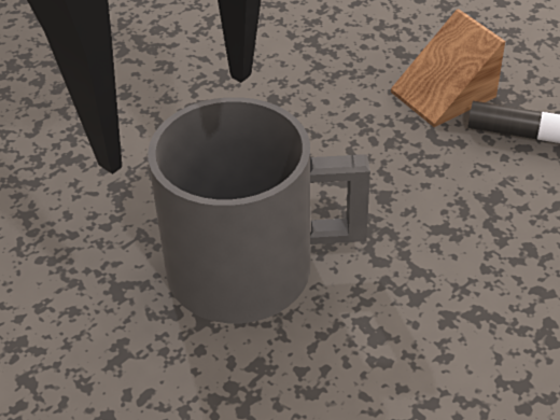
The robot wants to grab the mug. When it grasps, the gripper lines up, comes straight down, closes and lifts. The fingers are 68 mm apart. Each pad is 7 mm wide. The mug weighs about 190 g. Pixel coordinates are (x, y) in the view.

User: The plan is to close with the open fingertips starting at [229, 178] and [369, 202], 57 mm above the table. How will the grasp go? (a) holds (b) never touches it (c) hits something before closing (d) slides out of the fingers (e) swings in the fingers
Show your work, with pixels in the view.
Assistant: Way in: clear.
The fingers overlap it by 24 mm from their tips.
Width at the pads: 4 mm
Once gripped, the pads press on it head-on.
Weight: about 190 g
Center of mass: [247, 218], 30 mm horizontally from the middle of where it's gripped
The pads can hold that.
Answer: a
